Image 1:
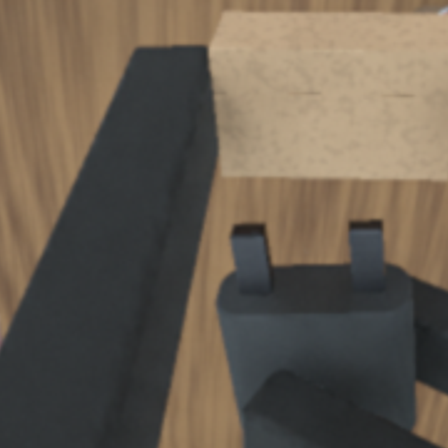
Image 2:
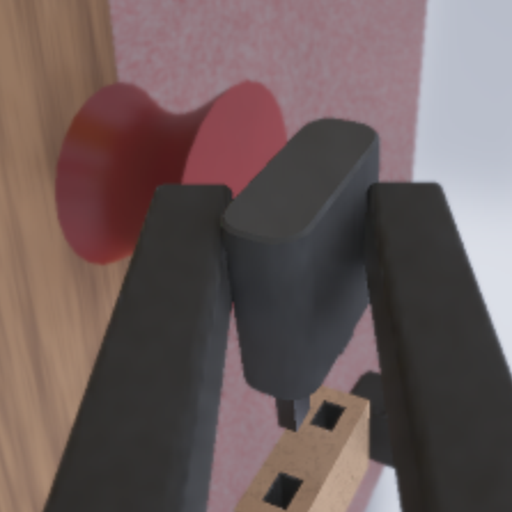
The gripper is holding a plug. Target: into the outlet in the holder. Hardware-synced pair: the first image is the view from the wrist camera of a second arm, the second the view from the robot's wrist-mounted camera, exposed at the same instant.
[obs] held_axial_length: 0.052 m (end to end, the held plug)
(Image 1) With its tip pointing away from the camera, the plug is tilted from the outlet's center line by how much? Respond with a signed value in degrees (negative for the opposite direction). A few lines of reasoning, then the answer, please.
Tip at [306, 226]
30 mm back along its center line: [320, 341]
If it were straight, that would be at [310, 340]
The difference has a component of 1.7 px toward the camera
At about 3.76 px/mm, that's 1.7 / 3.76 = 0.5 mm
Its back end leans asin(0.5 / 30) = 1° that way, so its tip points away from the camera
=> 1

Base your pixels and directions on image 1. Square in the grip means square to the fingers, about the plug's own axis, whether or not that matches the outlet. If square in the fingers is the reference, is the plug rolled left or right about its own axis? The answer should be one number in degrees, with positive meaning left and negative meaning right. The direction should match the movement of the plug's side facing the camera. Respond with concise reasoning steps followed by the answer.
Across its tip, its midline runs from [230, 228] to [382, 224]
Square in the fingers, that would run from [243, 207] to [374, 247]
So it's rolled about 26° right
=> -26

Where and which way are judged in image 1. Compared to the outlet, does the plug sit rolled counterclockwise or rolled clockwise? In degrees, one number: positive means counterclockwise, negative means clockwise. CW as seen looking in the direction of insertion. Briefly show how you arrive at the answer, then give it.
Across its tip, its midline runs from [230, 228] to [382, 224]
Matched to the outlet, that would run from [230, 228] to [382, 224]
So it's rolled about 0°
=> 0

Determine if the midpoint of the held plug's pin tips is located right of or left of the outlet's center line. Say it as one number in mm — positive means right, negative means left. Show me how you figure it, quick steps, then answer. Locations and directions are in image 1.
Tip at [306, 226], outlet at [336, 154]
Gap along the axis ≈ 16.0 mm
Pushed straight in, it lands at [303, 155]
Its miss has a component of 33.6 px left
Scale that way ≈ 5.72 px/mm
Offset = 33.6 / 5.72 = 5.9 mm
=> -5.9

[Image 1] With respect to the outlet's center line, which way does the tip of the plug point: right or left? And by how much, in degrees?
4° left
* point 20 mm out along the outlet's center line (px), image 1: [338, 242]
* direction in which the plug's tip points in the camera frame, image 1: [-0.07, -0.86, -0.50]
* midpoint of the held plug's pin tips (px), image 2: [318, 379]
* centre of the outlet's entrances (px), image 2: [306, 450]
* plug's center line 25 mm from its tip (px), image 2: [312, 290]
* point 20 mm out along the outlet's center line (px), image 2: [303, 384]
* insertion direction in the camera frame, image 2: [0.01, 0.83, 0.56]
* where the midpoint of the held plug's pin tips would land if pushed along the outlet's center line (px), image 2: [319, 432]

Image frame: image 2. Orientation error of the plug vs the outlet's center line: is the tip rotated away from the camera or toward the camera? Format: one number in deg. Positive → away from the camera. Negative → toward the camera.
4

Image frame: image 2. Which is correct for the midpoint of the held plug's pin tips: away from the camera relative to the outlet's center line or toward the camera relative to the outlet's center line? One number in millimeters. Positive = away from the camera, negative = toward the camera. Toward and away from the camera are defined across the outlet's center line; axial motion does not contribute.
5.1
